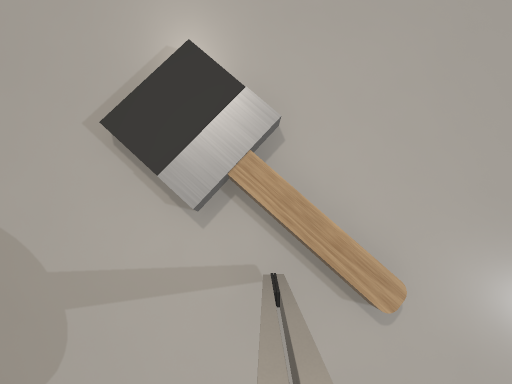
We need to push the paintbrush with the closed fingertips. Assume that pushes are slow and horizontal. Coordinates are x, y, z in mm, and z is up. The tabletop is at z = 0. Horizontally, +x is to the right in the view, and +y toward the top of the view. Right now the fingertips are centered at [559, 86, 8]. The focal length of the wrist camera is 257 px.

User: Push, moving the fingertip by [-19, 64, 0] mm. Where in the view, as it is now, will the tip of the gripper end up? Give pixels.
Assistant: [238, 159]

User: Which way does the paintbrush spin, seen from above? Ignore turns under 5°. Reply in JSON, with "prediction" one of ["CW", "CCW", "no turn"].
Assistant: {"prediction": "CCW"}

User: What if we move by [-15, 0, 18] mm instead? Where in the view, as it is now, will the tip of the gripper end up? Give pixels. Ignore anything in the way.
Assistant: [242, 287]
